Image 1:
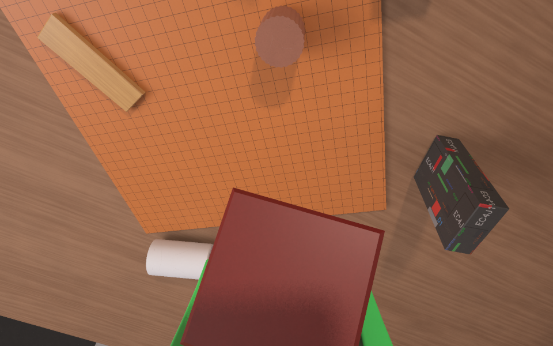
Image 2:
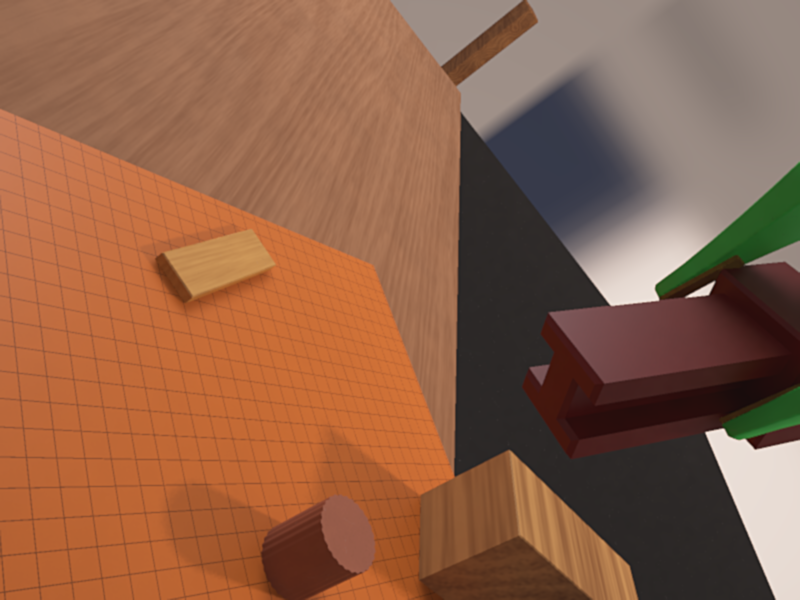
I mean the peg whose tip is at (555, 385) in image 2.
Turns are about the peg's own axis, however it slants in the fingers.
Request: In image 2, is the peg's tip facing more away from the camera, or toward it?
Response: toward

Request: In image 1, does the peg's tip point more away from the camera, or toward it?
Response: away

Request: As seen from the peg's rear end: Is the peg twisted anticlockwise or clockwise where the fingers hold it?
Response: clockwise

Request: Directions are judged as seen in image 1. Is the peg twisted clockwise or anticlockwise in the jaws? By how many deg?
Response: 18° clockwise

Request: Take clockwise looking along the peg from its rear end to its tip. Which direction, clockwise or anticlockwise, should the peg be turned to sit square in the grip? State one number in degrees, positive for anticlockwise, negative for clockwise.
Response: 18

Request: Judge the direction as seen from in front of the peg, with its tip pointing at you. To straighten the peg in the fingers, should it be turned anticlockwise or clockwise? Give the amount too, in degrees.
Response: 18° clockwise
